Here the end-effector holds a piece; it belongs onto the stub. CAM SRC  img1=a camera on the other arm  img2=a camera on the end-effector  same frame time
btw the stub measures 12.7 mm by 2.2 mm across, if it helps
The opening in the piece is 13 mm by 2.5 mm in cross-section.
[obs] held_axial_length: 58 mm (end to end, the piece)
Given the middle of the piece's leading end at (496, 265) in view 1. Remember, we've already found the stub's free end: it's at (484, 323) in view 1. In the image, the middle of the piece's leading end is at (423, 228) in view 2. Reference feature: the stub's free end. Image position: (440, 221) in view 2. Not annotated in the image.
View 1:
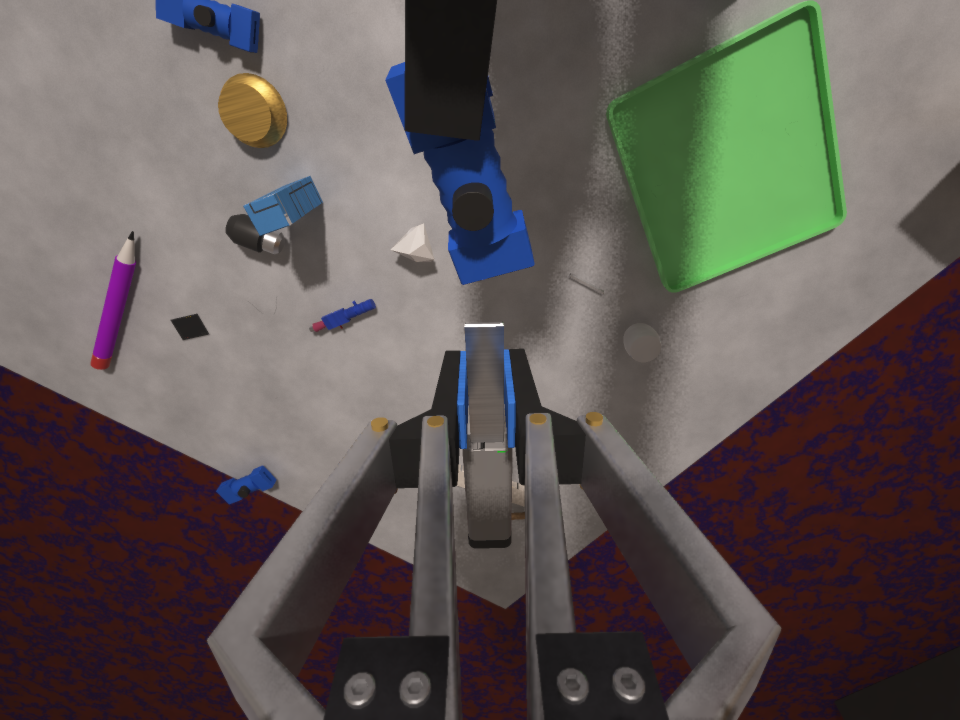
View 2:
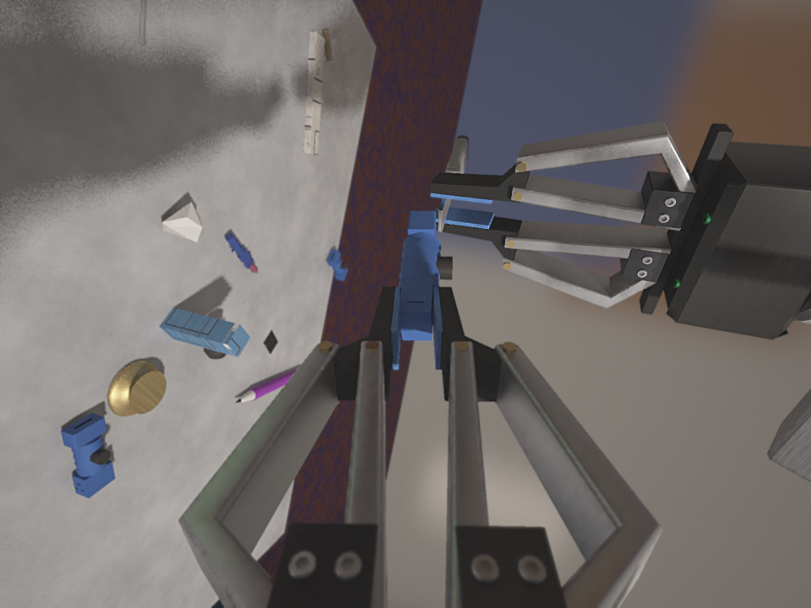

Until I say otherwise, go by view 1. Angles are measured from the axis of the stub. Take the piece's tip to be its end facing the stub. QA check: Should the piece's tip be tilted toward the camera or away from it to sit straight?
The tip should be tilted 7° toward the camera.
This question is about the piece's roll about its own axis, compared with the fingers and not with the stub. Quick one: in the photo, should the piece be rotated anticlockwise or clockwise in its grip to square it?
It should be rotated clockwise in its grip.
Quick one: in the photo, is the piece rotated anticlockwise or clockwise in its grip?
It's rotated anticlockwise in its grip.
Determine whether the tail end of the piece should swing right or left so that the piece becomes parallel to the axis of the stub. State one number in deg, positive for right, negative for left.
15
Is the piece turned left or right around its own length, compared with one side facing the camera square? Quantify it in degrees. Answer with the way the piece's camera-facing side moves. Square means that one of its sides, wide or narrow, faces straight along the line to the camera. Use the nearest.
7° left
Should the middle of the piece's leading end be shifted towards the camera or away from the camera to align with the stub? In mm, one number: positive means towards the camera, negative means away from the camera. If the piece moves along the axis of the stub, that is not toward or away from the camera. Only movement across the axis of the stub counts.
6
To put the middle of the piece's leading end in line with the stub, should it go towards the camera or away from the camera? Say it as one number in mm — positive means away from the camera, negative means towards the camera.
-6
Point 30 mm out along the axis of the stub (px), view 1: (481, 233)
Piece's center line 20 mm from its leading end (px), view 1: (478, 206)
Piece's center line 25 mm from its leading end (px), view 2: (420, 266)
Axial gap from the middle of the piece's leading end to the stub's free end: 17 mm
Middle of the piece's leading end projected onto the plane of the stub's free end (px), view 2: (429, 213)
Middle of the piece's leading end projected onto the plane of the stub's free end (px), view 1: (497, 313)
